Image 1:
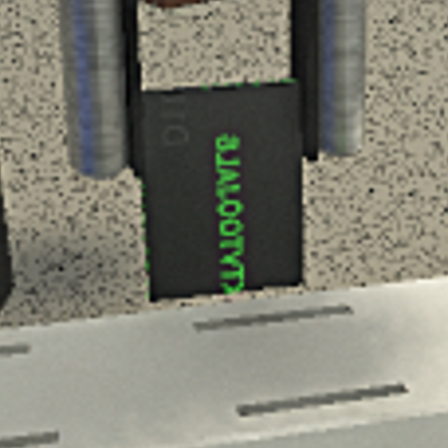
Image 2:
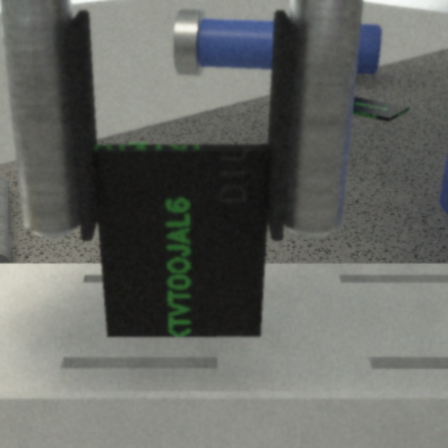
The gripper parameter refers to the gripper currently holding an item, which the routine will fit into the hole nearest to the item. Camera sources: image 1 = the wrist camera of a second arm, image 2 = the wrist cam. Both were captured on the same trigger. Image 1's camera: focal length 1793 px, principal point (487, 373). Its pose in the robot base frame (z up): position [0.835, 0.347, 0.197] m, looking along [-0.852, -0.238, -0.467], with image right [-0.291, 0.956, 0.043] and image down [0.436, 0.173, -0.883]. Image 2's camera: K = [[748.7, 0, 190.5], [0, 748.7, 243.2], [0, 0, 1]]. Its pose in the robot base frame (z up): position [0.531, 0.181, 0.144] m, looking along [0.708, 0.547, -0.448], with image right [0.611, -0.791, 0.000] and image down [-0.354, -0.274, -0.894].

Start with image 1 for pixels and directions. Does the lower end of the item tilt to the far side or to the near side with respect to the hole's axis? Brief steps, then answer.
If it were straight, the item would be seen about 65° from end-on
It's seen about 70° from end-on
Its rear end leans 70 - 65 = 5° to the far side, so its lower end points to the near side
=> near side

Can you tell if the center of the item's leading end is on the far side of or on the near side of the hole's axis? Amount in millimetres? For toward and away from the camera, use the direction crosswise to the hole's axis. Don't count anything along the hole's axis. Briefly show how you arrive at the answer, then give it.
Image 1: lower end at (227, 291), hole at (273, 317)
Image 2: lower end at (184, 333), hole at (139, 362)
Let g be the gap along the axis, d the offset away from image 1's camera, and s the offset to the right in image 1
s ≈ -6.9 mm
In image 1 it looks 4.0 mm out along the axis: 0.9 g + 0.44 d + 0.01 s = 4.0
In image 2 it looks 4.2 mm out along the axis: 0.81 g - 0.55 d + 0.18 s = 4.2
Solving: g = 5.4 mm, d = -1.9 mm
=> near side, 1.9 mm
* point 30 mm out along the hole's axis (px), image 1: (270, 135)
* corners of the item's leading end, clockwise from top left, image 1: (147, 298), (302, 281), (305, 285), (150, 303)
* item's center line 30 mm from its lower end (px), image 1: (219, 98)
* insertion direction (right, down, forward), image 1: [-0.04, 0.88, 0.47]
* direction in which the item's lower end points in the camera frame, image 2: [0.00, 0.85, 0.53]
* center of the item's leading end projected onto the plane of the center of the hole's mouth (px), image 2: (184, 362)
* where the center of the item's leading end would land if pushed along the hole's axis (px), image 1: (228, 323)

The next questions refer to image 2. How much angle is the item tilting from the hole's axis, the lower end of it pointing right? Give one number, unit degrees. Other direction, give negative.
0
